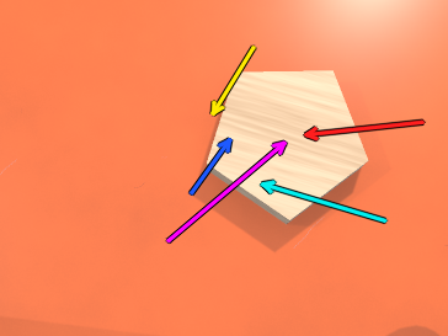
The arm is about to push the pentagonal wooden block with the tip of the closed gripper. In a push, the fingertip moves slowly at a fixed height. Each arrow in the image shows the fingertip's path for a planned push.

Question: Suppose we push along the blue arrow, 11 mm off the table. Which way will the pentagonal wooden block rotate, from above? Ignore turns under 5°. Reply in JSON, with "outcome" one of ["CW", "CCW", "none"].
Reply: {"outcome": "CW"}
